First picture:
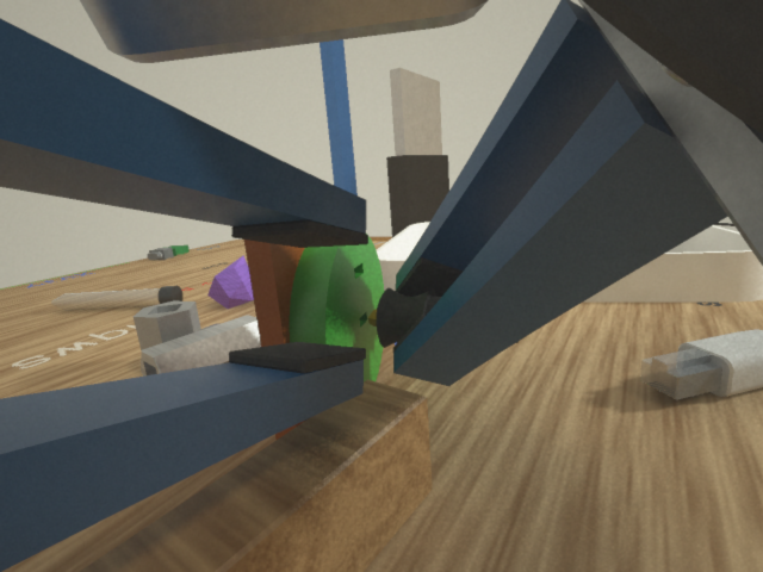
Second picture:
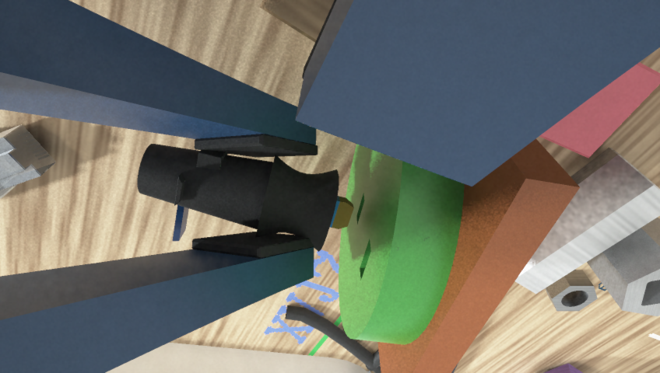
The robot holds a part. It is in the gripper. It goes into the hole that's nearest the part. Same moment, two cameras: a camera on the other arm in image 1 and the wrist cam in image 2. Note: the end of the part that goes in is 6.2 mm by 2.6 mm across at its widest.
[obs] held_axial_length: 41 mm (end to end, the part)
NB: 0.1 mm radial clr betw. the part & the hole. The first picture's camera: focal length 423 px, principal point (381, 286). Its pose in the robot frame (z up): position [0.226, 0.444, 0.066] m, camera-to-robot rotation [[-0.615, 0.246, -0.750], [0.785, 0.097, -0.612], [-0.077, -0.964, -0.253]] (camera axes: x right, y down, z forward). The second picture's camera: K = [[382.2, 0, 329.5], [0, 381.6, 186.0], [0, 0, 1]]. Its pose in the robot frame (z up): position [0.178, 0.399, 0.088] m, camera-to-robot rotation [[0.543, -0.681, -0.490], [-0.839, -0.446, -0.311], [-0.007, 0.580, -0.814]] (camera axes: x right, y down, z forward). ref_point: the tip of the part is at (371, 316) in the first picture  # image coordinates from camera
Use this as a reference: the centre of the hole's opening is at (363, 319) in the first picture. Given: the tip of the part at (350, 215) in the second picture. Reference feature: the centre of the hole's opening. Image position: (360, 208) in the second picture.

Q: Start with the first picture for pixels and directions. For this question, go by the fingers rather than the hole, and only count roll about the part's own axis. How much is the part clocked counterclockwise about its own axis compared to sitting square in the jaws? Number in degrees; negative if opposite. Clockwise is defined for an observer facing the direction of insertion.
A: -24
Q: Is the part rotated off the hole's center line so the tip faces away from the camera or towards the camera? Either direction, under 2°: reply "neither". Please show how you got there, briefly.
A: If it were straight, the part would be seen about 72° from end-on
It's seen about 67° from end-on
Its tail end leans 72 - 67 = 5° towards the camera, so its tip points away from the camera
Answer: away
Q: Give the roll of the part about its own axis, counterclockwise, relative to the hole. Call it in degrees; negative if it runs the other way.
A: +13
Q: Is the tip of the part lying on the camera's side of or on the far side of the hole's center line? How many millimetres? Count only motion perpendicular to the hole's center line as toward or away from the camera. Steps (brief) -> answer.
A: The first picture: tip at (371, 316), hole at (363, 319)
The second picture: tip at (350, 215), hole at (360, 208)
Let g be the gap along the axis, d the offset away from the first picture's camera, and s the offset downward in the first picture
s ≈ -0.8 mm
In the first picture it looks 2.2 mm out along the axis: 0.95 g + 0.32 d = 2.2
In the second picture it looks 1.7 mm across the axis (down is positive): 0.54 d - 0.84 s = 1.7
Solving: g = 1.7 mm, d = 1.9 mm
Answer: far side, 1.9 mm
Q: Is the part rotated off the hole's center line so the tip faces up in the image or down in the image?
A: up
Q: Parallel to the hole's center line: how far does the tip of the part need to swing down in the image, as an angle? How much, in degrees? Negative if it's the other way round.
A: +2
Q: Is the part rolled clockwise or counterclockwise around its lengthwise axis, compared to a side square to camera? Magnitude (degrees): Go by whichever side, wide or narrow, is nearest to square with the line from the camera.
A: counterclockwise, 33°
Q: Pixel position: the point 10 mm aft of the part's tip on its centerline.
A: (404, 318)
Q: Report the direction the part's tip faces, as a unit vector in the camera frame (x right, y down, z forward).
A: [-0.93, -0.02, 0.37]
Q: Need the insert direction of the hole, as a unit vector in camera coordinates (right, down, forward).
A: [-0.96, 0.00, 0.28]
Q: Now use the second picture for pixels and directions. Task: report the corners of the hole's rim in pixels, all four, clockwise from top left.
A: (363, 192), (364, 200), (357, 224), (356, 216)
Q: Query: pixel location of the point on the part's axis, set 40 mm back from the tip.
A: (150, 169)
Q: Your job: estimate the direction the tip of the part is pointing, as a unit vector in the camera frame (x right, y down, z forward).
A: [0.96, 0.23, 0.16]
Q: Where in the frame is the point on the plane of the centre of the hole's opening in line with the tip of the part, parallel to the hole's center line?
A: (358, 216)
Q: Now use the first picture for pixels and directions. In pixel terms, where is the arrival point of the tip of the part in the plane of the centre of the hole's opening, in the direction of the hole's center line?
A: (365, 316)
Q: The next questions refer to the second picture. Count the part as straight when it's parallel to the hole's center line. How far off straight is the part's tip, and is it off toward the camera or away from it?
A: 4°, away from the camera
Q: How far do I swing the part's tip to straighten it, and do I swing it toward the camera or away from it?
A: 4°, toward the camera
